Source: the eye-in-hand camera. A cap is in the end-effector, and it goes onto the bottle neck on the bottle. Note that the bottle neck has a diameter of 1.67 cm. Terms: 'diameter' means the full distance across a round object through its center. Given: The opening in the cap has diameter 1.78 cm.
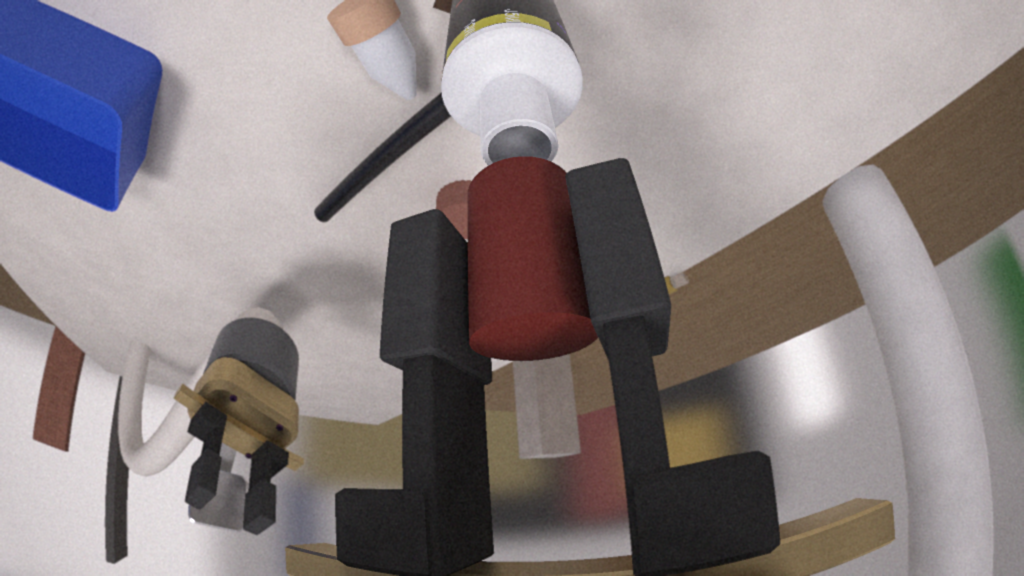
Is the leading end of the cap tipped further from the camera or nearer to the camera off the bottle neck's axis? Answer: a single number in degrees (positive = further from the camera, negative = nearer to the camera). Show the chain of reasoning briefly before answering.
If it were straight, the cap would be seen about 49° from end-on
It's seen about 48° from end-on
Its rear end leans 49 - 48 = 1° nearer to the camera, so its leading end points further from the camera
So: 1
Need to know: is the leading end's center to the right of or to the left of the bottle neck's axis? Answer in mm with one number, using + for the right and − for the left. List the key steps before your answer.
Leading end at [520, 193], bottle neck at [519, 150]
Gap along the axis ≈ 12.2 mm
Pushed straight on, it lands at [516, 151]
Its miss has a component of 3.9 px to the left
Scale that way ≈ 4.68 px/mm
Offset = 3.9 / 4.68 = 0.8 mm
So: -0.8
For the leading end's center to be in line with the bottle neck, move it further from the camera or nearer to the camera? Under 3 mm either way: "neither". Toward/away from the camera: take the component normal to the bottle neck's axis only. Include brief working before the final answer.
Leading end at [520, 193], bottle neck at [519, 150]
Gap along the axis ≈ 12.2 mm
Pushed straight on, it lands at [516, 151]
Its miss has a component of 1.2 px further from the camera
Scale that way ≈ 3.38 px/mm
Offset = 1.2 / 3.38 = 0.4 mm
So: neither
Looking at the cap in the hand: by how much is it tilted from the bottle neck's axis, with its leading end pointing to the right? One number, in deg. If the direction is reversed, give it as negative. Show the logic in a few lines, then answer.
Leading end at [520, 193]
30 mm back along its center line: [535, 338]
If it were straight, that would be at [534, 339]
The difference has a component of 0.7 px to the right
At about 6.36 px/mm, that's 0.7 / 6.36 = 0.1 mm
Its rear end leans asin(0.1 / 30) = 0° that way
So: 0
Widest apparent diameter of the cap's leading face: 105 px
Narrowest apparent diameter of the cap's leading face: 70 px
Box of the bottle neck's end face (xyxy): [480, 120, 558, 176]
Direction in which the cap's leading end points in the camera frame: [-0.07, -0.88, 0.47]
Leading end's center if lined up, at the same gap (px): [524, 192]
